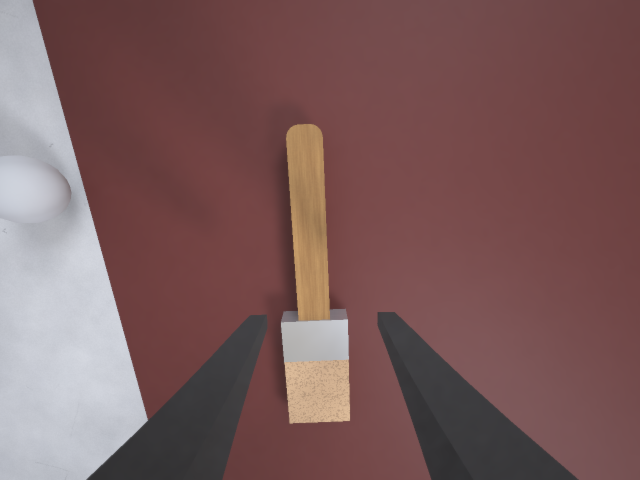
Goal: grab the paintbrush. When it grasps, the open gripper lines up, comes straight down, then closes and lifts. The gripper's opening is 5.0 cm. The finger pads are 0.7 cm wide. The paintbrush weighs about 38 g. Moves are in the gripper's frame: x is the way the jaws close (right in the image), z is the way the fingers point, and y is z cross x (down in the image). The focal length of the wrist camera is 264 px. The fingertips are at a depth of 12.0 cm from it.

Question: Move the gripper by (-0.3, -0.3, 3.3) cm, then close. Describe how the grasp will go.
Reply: It's held firmly, and lifts cleanly.

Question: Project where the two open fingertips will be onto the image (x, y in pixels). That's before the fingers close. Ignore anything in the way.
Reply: (272, 285) and (359, 283)

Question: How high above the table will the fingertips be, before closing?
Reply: 0.7 cm

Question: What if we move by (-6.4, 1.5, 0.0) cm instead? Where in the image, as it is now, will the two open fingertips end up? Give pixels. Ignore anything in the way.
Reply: (132, 353) and (239, 351)

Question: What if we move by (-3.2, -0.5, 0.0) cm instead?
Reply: (196, 311) and (307, 309)

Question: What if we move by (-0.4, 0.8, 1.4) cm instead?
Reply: (265, 321) and (362, 319)

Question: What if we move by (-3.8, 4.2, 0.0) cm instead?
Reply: (196, 400) and (298, 398)
